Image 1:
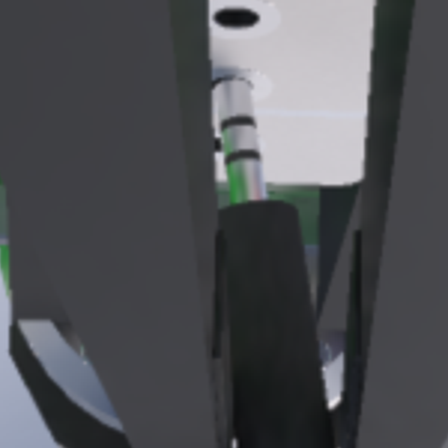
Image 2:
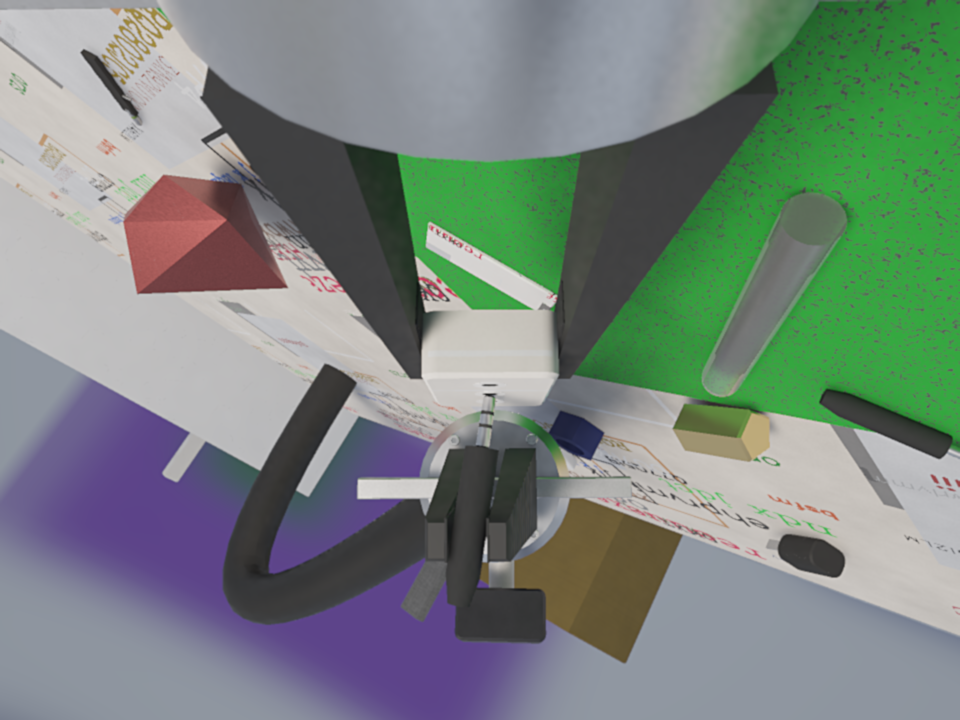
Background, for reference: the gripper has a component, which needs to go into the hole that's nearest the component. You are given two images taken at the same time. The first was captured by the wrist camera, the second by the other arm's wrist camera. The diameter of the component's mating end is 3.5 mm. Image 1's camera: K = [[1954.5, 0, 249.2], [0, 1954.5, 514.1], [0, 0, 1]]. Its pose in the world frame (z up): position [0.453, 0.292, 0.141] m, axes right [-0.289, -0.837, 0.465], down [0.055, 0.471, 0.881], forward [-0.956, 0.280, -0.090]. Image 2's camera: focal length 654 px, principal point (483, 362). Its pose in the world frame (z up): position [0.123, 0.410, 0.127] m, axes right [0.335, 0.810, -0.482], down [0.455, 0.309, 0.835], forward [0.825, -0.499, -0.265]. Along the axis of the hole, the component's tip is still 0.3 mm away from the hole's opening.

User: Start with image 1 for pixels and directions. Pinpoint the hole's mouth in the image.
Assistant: (230, 85)

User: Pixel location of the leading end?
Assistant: (231, 83)

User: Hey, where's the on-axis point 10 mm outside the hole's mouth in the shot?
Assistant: (229, 182)

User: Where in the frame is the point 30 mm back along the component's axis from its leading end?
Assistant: (275, 380)

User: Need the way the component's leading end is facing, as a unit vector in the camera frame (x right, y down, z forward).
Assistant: [-0.14, -0.96, 0.24]

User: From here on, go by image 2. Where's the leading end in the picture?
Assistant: (490, 395)

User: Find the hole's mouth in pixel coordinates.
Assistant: (490, 393)

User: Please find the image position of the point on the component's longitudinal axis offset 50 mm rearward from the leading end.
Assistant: (460, 589)

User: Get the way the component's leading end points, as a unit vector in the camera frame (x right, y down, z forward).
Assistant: [0.15, -0.97, 0.18]

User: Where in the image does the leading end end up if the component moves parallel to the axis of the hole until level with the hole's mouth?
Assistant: (490, 394)

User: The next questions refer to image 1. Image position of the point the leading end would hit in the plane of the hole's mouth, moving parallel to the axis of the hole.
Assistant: (231, 80)

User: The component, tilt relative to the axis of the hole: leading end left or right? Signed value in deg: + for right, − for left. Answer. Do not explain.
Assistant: -9

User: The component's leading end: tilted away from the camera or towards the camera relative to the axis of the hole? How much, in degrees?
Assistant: away, 1 degree

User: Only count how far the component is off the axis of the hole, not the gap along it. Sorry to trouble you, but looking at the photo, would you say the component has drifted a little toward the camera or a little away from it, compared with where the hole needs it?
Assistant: toward

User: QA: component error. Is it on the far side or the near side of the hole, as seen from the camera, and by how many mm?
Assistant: Near side, 1.2 mm
